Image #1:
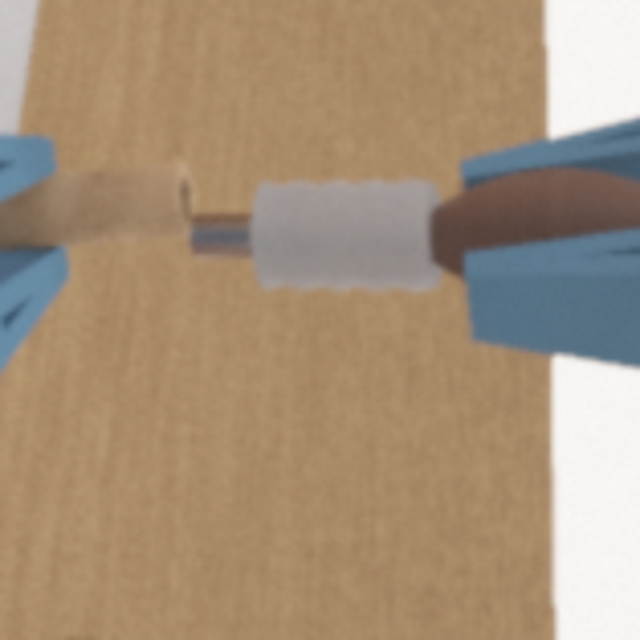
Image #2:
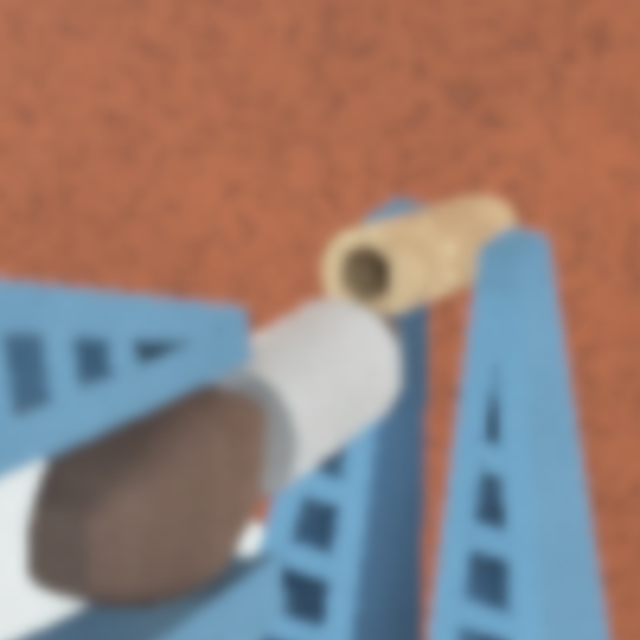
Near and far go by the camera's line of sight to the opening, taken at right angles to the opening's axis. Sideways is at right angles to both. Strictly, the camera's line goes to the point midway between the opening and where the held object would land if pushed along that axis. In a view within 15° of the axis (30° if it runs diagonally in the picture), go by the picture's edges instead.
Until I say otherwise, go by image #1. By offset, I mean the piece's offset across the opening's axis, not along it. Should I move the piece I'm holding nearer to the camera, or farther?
I should move it farther.
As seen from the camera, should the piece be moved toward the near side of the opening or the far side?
far
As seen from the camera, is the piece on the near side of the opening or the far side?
near
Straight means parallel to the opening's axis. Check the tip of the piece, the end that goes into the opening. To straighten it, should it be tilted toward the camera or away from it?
Toward the camera
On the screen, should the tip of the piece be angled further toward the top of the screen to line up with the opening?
No
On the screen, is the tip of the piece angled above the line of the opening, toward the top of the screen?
Yes
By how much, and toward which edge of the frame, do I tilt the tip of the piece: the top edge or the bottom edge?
3.5° toward the bottom edge
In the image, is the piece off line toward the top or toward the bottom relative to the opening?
Toward the bottom
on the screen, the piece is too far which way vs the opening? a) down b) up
a
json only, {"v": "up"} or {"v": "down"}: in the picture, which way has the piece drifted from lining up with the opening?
{"v": "down"}
